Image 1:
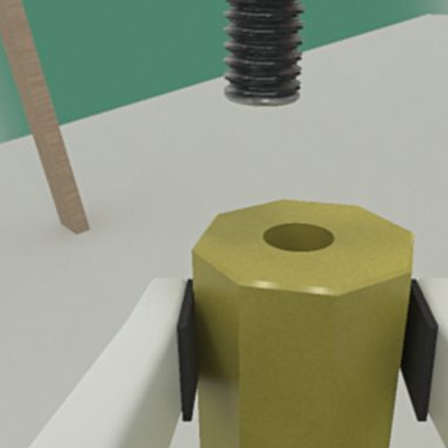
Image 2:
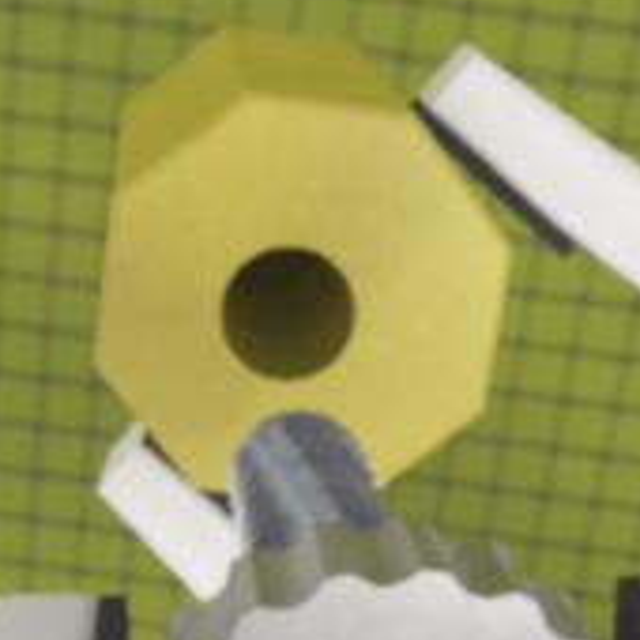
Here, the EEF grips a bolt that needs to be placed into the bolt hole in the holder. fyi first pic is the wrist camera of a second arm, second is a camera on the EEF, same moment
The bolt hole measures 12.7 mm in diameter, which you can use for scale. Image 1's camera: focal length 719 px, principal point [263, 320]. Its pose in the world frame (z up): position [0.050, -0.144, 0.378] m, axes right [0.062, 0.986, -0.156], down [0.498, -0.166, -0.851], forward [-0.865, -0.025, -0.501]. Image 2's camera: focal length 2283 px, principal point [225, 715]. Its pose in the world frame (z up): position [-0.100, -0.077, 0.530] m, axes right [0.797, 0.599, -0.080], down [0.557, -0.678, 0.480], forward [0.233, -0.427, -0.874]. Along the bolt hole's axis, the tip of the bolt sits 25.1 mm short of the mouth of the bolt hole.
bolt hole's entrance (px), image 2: [287, 314]
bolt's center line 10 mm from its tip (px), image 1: [263, 27]
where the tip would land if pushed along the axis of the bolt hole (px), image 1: [260, 249]
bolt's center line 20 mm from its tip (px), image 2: [316, 542]
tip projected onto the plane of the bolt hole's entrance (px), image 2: [283, 405]

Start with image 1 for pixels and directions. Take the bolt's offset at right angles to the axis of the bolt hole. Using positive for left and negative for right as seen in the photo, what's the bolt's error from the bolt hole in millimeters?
+6.5 mm

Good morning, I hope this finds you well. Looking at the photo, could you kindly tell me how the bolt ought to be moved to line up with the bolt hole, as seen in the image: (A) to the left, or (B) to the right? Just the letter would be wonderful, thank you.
B
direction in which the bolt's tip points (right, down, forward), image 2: [-0.04, -0.35, 0.94]
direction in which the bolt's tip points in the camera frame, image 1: [-0.03, 0.86, 0.50]
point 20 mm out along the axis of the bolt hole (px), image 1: [303, 122]
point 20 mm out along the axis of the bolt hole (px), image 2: [300, 361]

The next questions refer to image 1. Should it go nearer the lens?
No

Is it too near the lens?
Yes
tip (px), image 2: [298, 475]
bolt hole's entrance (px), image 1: [298, 236]
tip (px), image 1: [262, 97]

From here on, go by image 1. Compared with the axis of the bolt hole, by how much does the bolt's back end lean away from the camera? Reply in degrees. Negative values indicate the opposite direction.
0

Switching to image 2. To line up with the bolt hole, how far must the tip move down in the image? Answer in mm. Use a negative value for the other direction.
-8.6

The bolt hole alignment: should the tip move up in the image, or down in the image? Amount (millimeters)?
8.6 mm up
